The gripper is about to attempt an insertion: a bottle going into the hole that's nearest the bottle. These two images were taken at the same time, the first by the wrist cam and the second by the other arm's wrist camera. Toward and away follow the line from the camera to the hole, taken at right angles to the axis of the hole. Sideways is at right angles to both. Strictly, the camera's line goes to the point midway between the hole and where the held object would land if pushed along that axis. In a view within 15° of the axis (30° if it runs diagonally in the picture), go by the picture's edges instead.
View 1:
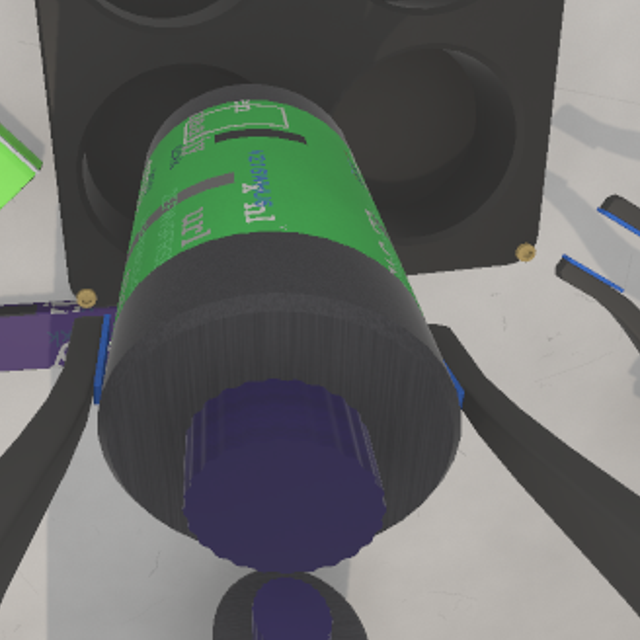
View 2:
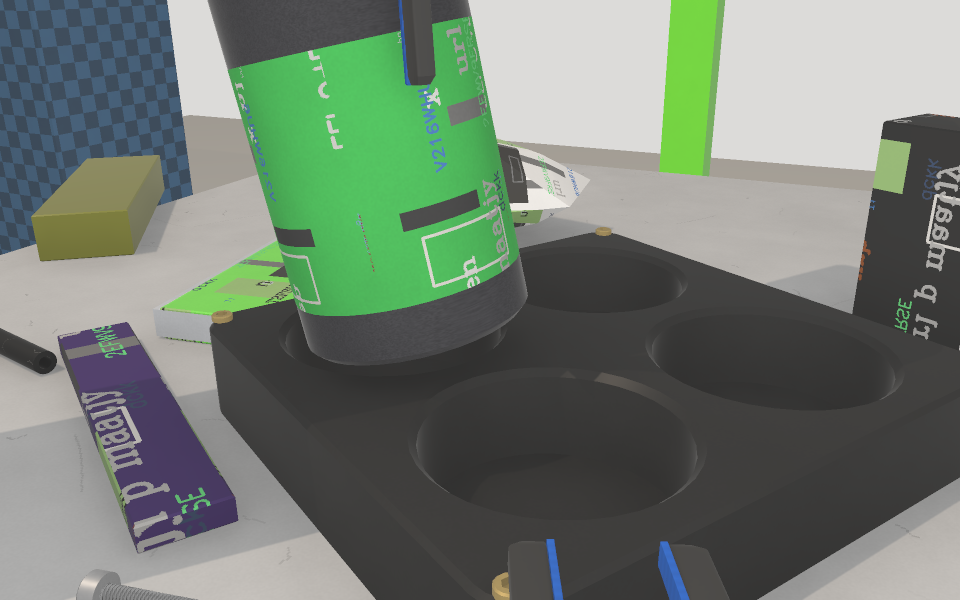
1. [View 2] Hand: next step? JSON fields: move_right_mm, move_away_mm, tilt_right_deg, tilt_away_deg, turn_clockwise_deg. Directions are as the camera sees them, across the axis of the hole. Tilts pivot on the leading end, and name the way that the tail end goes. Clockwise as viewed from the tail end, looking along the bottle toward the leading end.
{"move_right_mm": -7.6, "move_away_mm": 16.5, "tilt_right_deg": 11, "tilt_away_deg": -4, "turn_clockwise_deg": 0}
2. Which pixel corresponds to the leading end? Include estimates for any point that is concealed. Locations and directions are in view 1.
[247, 178]
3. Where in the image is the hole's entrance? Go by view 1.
[186, 170]
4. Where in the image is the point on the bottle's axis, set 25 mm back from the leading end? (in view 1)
[251, 221]
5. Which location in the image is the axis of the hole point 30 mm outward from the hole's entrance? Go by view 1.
[198, 207]
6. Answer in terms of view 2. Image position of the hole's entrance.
[394, 325]
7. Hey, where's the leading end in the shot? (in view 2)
[419, 320]
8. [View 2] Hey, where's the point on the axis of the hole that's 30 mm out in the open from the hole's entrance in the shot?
[389, 232]
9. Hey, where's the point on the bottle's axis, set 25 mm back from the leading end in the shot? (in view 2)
[399, 238]
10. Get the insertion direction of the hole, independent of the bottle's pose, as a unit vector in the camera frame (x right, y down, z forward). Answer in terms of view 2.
[0.01, 0.93, 0.36]
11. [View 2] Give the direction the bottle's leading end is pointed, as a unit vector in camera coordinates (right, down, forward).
[0.21, 0.93, 0.30]
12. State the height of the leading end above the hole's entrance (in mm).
8
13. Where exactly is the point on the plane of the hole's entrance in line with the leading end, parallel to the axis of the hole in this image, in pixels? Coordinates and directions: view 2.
[420, 346]
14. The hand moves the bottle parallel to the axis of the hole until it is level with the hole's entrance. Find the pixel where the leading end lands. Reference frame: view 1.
[241, 169]
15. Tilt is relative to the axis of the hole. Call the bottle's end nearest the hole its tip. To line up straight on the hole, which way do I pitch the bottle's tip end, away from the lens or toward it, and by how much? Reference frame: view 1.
Away from the lens, 3.9°
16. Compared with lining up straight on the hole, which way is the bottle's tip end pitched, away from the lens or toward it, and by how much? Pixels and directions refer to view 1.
Toward the lens, 3.9°
